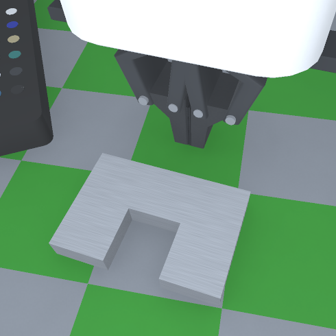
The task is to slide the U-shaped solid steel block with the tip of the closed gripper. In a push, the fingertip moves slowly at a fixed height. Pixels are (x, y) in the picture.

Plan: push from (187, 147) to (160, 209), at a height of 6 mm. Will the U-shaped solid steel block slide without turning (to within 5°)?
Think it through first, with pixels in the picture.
In the picture, it goes mostly down.
The center of mass is at (156, 217).
The push's line passes through the center of mass.
Pushing down, through the center of mass, slides it with almost no turn.
Answer: Yes
